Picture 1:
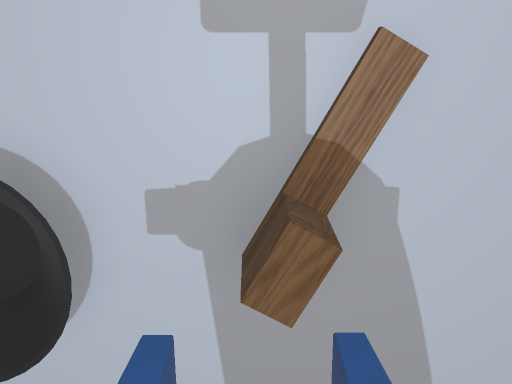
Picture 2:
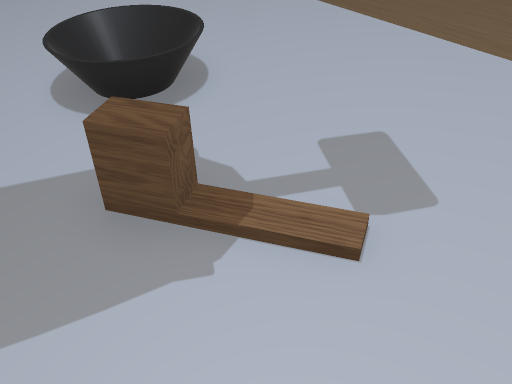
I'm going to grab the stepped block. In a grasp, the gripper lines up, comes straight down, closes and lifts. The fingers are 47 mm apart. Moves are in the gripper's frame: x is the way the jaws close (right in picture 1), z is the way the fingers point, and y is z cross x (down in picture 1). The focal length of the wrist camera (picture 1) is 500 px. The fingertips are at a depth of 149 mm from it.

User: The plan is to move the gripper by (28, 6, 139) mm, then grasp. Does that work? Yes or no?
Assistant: Yes

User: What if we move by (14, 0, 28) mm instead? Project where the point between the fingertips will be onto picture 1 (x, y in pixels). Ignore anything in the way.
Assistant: (294, 313)

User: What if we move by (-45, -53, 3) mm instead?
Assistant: (86, 189)

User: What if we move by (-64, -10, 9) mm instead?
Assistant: (47, 318)
